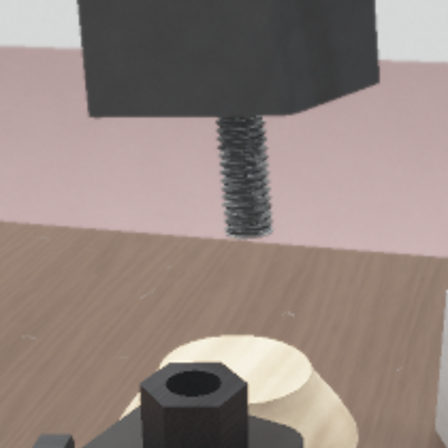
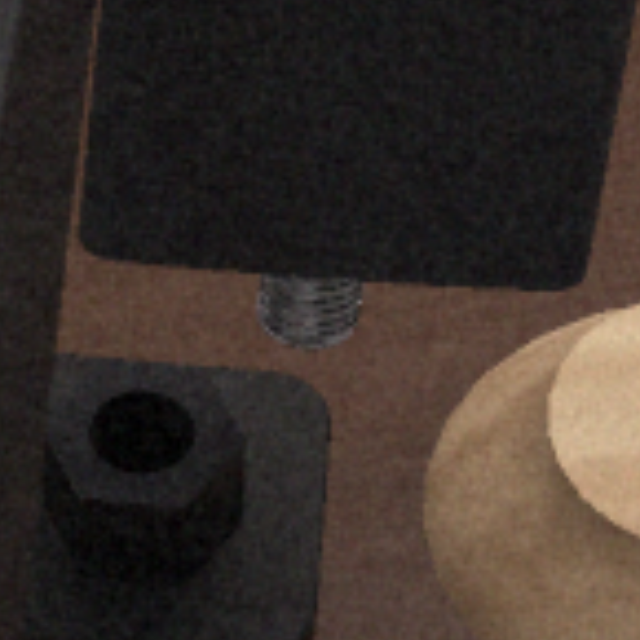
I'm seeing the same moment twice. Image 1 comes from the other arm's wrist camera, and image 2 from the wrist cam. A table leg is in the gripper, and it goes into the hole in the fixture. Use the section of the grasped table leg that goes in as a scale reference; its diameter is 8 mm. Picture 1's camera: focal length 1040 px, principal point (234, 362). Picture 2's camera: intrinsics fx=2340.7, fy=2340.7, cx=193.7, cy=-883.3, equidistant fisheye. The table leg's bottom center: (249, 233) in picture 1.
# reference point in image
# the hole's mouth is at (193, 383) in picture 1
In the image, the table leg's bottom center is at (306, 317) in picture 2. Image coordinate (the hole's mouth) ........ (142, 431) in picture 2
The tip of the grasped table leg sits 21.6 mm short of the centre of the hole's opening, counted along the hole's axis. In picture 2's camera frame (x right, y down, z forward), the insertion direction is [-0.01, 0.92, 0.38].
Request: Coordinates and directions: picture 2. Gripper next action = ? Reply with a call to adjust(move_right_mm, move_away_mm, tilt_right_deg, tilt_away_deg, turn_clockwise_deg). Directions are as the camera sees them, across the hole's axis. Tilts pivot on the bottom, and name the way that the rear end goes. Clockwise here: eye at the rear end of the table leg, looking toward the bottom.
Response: adjust(-12.7, 3.8, -3, -6, 0)
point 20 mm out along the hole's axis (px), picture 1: (189, 265)
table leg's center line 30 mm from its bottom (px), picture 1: (233, 35)
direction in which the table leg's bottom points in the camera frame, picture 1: [0.08, 0.93, 0.36]
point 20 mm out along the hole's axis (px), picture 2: (141, 287)
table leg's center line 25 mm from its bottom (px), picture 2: (341, 73)
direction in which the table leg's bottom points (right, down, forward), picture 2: [-0.07, 0.96, 0.28]
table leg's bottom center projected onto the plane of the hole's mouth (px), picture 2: (295, 471)
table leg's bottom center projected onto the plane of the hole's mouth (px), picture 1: (250, 355)

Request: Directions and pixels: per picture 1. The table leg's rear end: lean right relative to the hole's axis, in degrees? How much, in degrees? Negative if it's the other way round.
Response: -4
